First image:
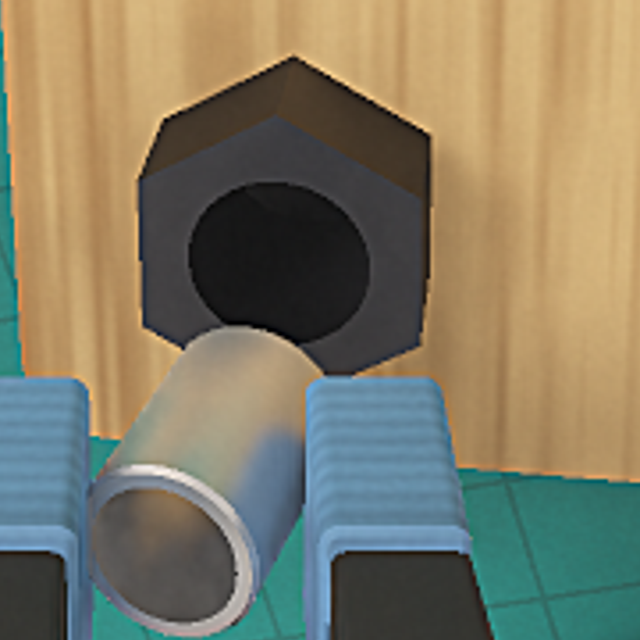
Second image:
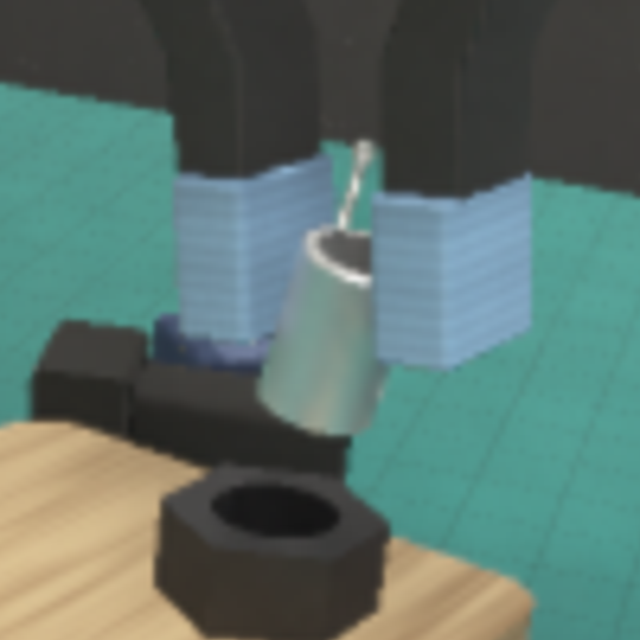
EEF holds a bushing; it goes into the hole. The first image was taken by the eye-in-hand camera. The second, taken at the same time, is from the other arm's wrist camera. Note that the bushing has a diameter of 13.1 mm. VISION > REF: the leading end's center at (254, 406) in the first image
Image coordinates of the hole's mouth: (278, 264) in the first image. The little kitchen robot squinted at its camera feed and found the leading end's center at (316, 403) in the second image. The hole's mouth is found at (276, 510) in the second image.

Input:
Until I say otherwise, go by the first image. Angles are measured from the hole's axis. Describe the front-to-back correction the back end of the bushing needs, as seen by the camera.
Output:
Leaning toward the camera

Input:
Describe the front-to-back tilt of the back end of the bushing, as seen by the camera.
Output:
Leaning away from the camera

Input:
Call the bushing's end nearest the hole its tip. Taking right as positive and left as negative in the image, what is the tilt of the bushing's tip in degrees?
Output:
11°

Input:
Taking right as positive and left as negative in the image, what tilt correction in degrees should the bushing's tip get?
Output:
-11°

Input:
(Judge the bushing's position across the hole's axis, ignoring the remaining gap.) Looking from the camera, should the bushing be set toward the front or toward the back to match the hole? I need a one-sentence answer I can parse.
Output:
It should be set toward the front.

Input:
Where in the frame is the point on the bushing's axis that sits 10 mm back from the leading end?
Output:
(206, 485)

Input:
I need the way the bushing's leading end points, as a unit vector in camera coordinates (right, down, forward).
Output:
[0.37, -0.31, 0.88]

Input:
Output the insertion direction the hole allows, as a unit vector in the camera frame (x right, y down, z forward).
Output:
[0.18, -0.32, 0.93]

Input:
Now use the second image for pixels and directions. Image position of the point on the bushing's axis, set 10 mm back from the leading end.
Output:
(341, 322)

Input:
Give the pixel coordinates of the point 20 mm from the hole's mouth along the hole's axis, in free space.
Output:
(296, 337)

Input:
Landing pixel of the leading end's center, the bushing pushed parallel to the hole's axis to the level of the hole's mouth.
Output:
(304, 496)

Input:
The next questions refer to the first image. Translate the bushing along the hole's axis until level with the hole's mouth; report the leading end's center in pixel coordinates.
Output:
(274, 325)
